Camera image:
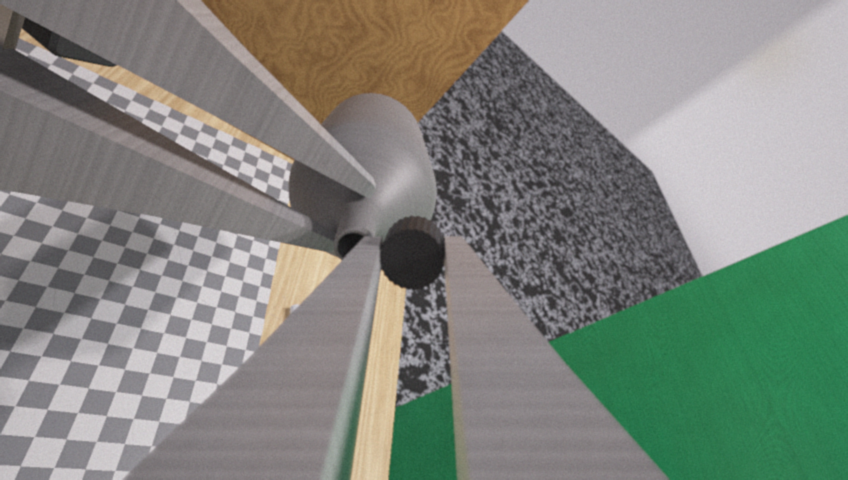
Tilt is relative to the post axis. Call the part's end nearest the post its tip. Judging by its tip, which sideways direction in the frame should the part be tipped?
Left
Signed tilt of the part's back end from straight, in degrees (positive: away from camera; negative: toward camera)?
-6°
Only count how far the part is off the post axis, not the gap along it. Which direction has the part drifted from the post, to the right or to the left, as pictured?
It has drifted to the right.
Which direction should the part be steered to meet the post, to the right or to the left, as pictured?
It should be steered to the left.
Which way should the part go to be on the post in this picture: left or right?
left
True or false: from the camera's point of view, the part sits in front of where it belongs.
True
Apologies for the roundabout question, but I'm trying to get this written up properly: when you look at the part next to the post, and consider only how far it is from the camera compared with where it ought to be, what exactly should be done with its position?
Move it farther from the camera
